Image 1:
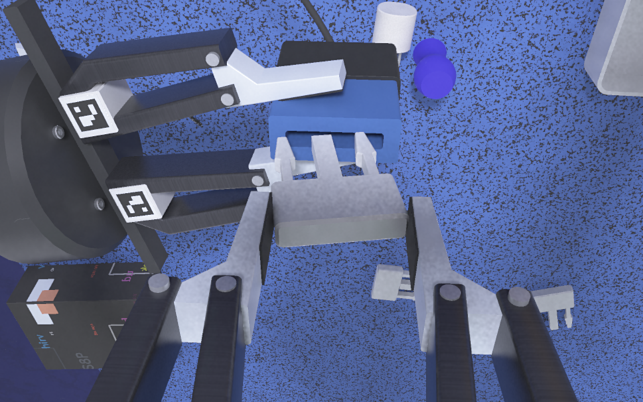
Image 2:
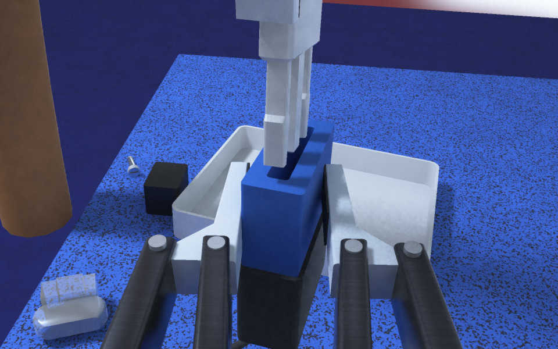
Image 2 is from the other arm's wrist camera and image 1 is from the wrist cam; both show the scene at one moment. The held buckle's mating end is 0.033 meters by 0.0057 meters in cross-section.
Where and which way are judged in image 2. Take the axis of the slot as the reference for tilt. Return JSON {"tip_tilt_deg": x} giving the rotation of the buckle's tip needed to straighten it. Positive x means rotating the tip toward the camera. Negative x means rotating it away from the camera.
{"tip_tilt_deg": -10}
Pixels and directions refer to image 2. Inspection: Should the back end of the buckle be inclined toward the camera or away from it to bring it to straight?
The back end should be inclined 10° toward the camera.
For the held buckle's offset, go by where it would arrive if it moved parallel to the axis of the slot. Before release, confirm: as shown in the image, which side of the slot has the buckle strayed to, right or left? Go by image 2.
Left
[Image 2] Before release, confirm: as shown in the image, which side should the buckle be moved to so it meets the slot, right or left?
Right
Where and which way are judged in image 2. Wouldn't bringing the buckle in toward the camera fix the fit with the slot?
No
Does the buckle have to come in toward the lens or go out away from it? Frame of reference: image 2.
out
